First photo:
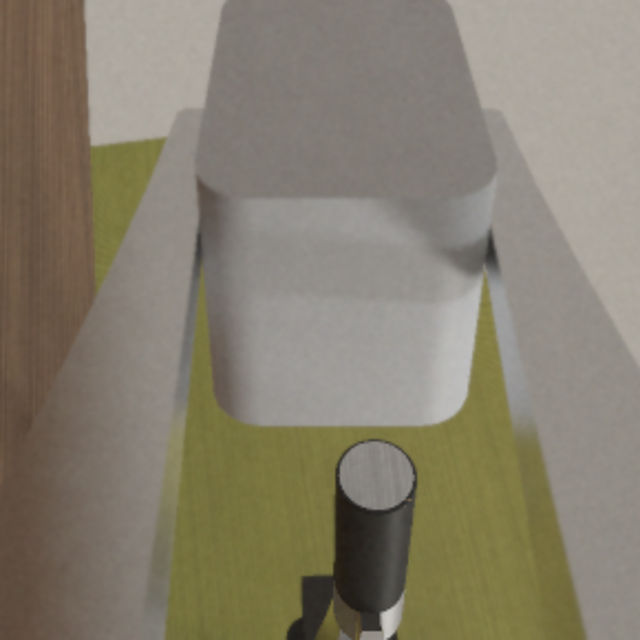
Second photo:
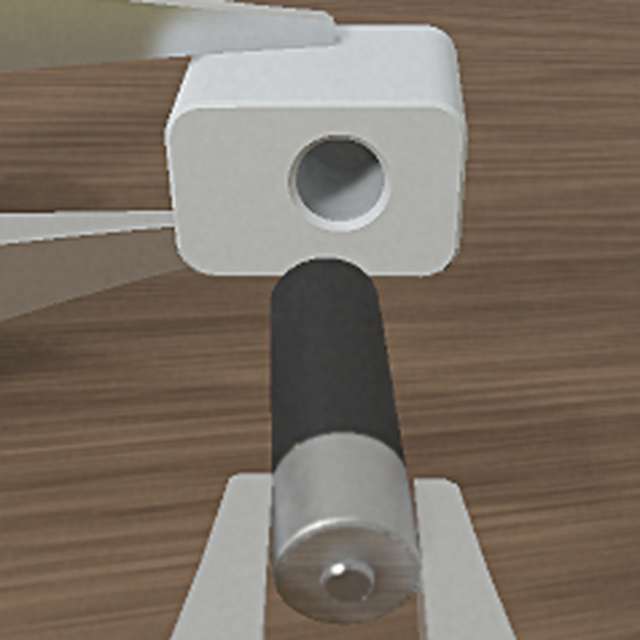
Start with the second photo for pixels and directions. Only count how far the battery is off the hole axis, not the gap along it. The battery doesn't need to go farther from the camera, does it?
Yes, it does.
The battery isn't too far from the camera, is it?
No, it isn't.
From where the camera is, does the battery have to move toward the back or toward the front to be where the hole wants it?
back
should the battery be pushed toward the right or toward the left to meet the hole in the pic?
toward the right
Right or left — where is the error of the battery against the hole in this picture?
Left
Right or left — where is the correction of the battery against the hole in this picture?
Right
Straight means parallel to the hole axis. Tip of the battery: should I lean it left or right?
Right.
